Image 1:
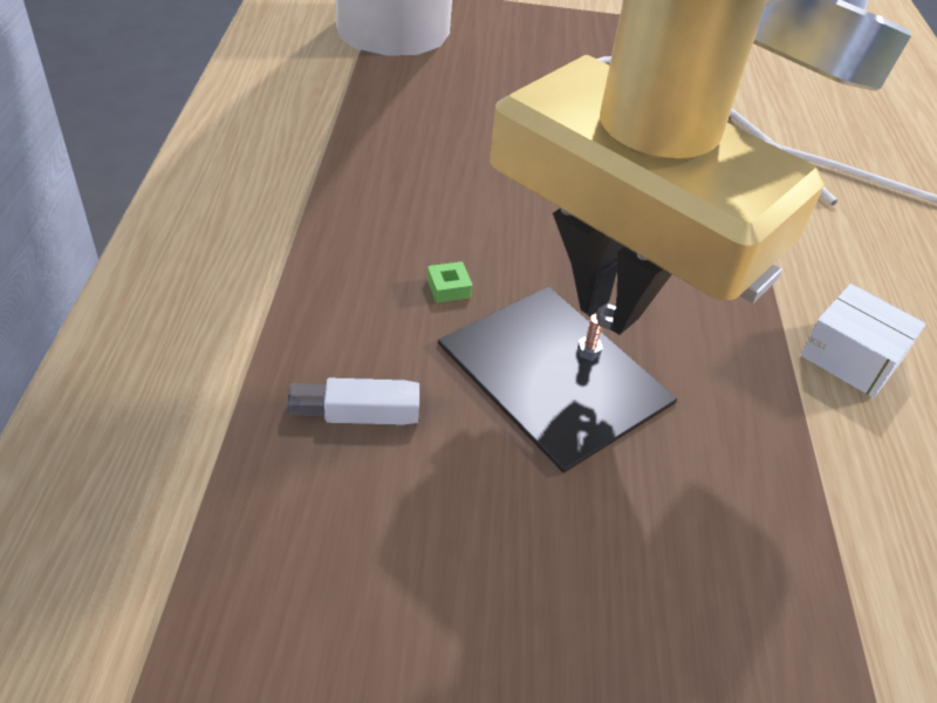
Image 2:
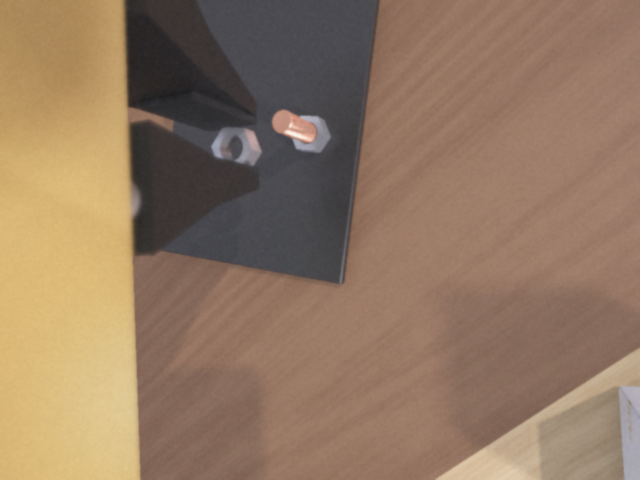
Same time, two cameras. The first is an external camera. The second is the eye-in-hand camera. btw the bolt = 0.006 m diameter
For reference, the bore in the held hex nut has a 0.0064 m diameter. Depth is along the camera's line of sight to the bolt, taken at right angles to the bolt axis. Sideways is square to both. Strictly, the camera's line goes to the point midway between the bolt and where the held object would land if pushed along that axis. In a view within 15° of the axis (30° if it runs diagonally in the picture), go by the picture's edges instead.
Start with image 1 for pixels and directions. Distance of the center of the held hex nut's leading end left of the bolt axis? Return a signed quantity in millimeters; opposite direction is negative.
-5

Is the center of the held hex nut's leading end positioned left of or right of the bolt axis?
right

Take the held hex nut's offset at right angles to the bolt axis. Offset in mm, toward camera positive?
10 mm

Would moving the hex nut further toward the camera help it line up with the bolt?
No

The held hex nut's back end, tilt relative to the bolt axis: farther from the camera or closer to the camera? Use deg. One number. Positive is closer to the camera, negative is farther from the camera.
-1

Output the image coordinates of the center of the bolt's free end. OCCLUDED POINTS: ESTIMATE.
[597, 319]

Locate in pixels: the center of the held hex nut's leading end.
[607, 321]

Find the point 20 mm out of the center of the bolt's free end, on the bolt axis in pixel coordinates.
[606, 285]

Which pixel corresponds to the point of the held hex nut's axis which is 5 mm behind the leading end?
[610, 313]

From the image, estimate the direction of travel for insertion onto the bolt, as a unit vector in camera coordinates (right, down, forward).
[-0.09, 0.70, 0.71]

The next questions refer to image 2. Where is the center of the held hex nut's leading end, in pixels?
[242, 151]

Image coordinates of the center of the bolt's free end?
[281, 121]

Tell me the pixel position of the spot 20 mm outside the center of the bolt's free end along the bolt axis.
[240, 102]

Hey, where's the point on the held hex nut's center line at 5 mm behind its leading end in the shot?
[231, 147]

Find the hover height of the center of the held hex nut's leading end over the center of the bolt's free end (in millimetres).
9 mm

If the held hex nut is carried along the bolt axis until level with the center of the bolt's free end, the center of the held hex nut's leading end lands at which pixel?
[260, 156]

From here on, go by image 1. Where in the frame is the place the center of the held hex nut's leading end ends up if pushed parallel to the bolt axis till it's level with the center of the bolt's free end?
[603, 336]
